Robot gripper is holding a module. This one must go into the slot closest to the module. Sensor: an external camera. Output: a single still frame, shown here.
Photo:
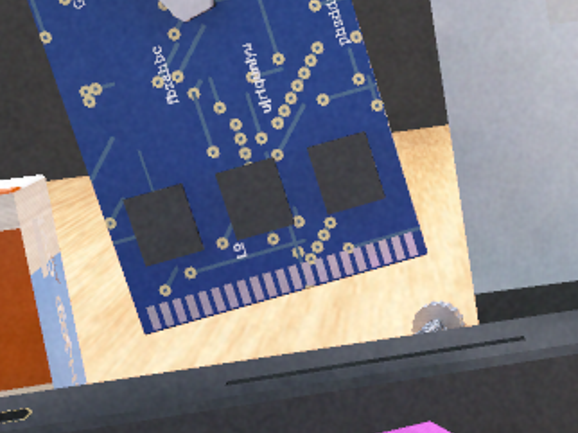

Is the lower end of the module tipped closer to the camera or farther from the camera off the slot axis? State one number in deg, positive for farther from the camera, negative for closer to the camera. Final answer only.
0

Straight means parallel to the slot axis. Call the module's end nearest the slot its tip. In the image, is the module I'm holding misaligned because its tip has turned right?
Yes

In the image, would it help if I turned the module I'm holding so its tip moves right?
No

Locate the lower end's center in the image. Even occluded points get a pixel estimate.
(287, 294)

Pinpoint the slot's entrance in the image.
(376, 360)

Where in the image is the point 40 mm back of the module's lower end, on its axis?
(202, 34)

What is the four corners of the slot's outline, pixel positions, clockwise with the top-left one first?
(227, 381), (524, 335), (525, 340), (224, 385)

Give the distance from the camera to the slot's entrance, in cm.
24.6 cm

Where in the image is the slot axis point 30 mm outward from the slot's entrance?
(344, 166)

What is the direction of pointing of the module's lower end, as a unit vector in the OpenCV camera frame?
[0.26, 0.94, 0.23]

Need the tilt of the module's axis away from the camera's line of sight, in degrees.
82°

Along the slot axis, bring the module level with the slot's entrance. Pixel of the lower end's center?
(300, 371)
